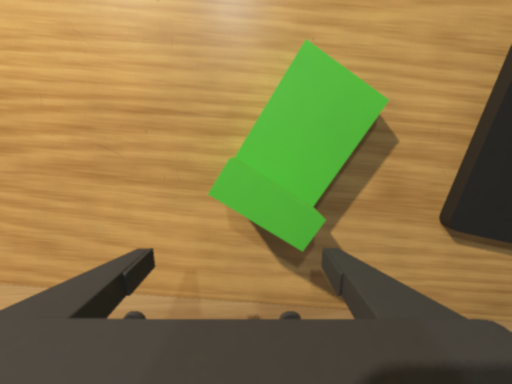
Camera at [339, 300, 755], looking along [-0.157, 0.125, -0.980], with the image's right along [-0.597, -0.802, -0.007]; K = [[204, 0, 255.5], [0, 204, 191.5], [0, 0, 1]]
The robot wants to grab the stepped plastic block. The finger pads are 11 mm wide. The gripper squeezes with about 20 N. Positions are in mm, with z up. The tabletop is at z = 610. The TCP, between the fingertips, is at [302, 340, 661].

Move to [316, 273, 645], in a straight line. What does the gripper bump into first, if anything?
The stepped plastic block
